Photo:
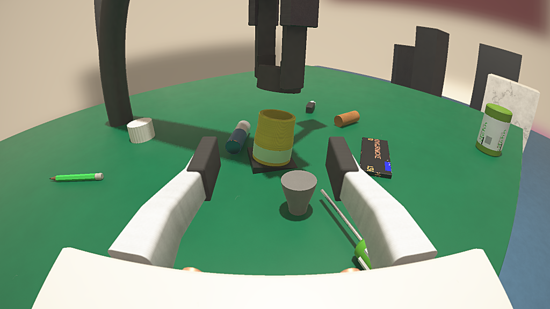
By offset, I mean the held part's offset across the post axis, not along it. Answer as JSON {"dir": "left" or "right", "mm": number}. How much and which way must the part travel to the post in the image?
{"dir": "right", "mm": 3}
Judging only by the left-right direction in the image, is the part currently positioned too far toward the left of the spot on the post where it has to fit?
Yes
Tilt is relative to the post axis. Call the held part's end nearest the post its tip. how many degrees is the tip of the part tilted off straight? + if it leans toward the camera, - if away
+2°
